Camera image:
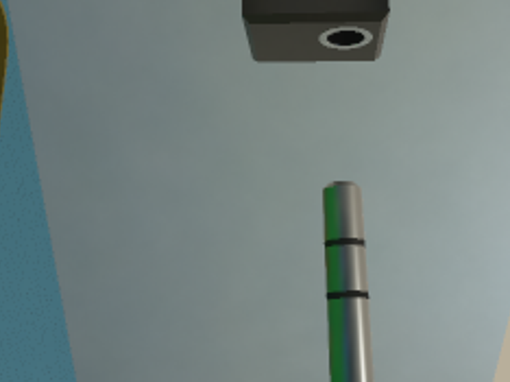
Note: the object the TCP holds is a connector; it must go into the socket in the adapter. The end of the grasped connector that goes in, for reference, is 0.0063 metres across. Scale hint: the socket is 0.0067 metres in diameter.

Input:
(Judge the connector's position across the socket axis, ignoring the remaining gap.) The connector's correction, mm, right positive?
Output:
1.6 mm
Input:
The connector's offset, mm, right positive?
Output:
-1.6 mm
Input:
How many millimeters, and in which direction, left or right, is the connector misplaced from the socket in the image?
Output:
1.6 mm, left
